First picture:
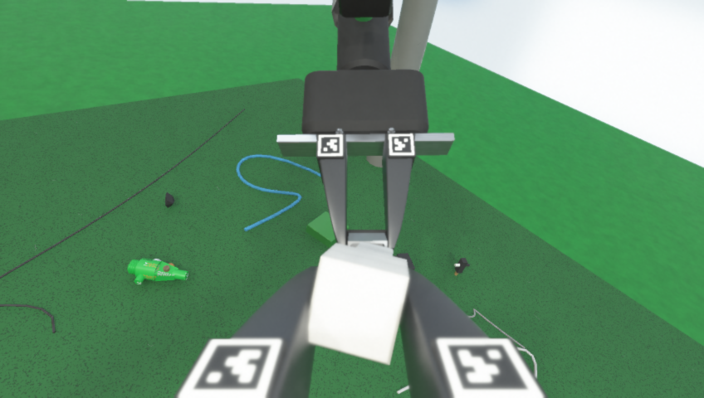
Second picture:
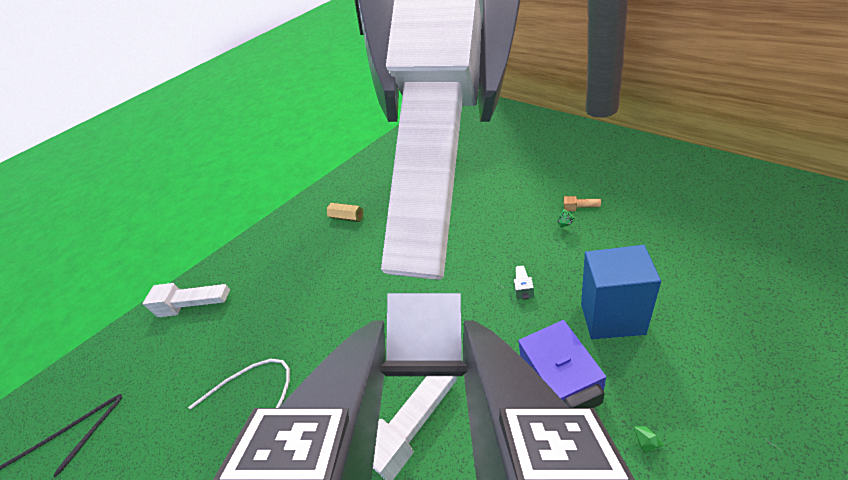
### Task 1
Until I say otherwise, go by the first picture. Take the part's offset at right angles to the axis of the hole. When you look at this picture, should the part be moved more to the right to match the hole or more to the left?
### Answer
left
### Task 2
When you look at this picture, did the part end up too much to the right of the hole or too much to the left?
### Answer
right
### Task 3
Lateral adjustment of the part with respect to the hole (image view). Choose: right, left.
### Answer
Left
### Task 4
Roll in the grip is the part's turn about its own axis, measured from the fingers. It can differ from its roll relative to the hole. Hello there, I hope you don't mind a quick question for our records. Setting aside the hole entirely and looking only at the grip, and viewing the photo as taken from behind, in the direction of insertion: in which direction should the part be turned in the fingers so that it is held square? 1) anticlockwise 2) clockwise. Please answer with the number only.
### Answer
1
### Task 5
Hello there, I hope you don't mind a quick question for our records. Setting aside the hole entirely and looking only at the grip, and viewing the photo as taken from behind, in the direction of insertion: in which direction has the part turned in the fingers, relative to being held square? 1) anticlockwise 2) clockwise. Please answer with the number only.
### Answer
2
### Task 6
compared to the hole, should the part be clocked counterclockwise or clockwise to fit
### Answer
counterclockwise
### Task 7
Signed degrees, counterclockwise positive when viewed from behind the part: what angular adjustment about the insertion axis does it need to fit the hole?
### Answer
+12
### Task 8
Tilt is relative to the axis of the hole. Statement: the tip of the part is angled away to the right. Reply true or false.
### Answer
true
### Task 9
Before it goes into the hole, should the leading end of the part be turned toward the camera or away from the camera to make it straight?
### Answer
toward
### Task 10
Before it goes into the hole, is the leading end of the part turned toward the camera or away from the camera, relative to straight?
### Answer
away
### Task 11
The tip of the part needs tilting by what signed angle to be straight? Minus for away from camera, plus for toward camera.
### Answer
+7°
